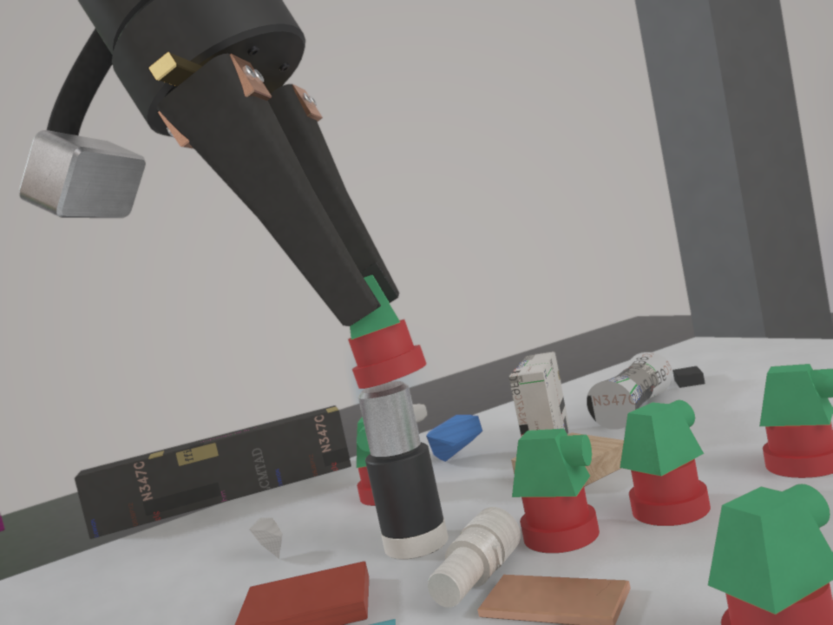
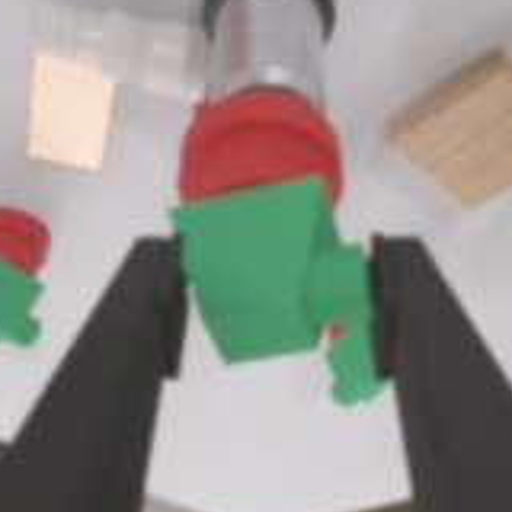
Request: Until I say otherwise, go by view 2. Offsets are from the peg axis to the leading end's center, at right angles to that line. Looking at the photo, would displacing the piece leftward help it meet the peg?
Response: No

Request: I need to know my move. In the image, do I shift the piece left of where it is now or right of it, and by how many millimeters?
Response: Right of it, 1.3 mm

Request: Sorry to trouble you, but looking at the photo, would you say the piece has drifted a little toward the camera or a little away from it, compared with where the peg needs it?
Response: away

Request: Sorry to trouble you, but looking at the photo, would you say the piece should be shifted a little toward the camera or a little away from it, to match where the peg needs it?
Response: toward

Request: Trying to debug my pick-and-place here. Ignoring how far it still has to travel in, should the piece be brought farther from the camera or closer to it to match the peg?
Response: Closer

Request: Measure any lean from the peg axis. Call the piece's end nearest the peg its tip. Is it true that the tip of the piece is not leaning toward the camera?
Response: Yes
